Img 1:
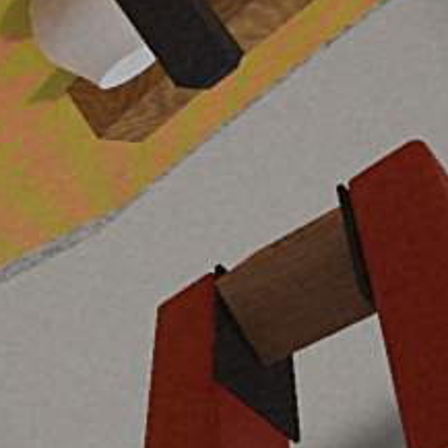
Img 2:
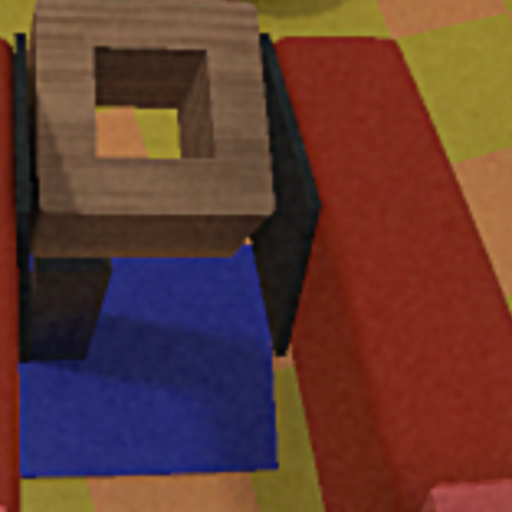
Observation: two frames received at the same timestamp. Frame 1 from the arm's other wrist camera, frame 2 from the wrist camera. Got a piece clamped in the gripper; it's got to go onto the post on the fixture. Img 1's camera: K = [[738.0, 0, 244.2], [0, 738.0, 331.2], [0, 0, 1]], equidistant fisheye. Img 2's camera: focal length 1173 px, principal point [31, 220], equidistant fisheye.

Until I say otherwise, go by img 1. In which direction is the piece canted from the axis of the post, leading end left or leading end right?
right

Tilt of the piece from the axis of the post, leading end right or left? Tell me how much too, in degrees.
right, 3.8°

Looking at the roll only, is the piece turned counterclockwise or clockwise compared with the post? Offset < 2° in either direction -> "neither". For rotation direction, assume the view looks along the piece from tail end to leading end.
neither

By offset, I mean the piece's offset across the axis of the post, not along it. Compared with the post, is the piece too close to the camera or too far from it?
Too far

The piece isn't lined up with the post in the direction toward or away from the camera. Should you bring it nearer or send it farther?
Nearer
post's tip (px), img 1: [217, 78]
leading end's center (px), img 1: [290, 235]
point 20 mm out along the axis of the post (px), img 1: [290, 184]
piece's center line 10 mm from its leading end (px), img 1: [322, 291]
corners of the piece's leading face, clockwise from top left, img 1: [211, 283], [253, 252], [361, 193], [338, 215]
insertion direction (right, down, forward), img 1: [-0.56, -0.82, -0.10]
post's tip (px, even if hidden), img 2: [74, 231]
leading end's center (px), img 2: [128, 156]
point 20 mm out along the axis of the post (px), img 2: [82, 178]
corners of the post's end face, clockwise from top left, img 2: [50, 209], [96, 208], [97, 253], [51, 253]
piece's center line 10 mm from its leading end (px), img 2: [145, 120]
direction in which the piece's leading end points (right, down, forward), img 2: [-0.08, 0.29, 0.95]
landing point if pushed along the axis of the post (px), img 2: [109, 230]
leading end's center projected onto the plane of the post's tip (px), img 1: [195, 95]
